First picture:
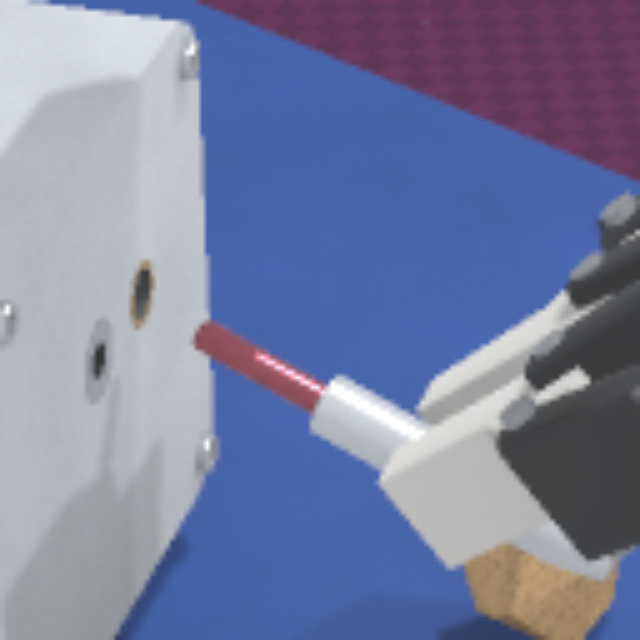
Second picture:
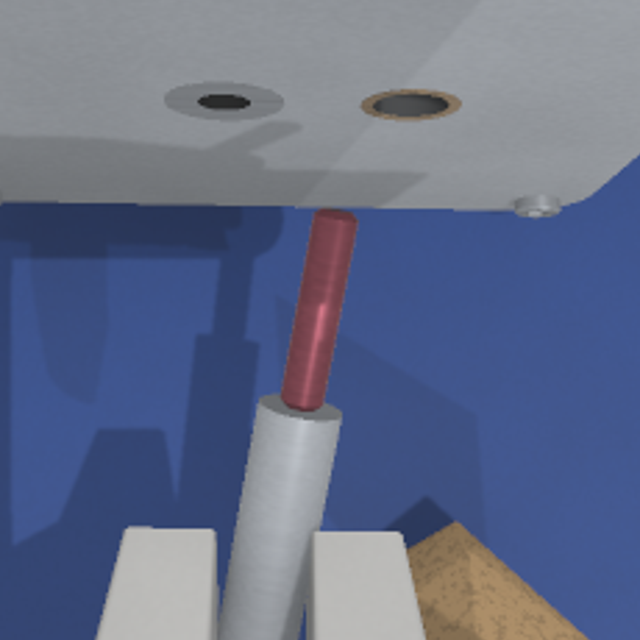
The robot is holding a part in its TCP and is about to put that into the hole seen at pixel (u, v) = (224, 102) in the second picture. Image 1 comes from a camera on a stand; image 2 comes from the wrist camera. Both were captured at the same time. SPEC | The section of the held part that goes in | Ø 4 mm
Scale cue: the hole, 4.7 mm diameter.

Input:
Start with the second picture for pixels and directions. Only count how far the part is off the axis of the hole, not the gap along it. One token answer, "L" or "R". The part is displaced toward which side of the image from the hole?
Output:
R
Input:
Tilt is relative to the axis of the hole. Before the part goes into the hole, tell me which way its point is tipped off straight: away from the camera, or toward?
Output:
Toward
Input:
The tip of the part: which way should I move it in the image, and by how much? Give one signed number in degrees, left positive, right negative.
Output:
9°
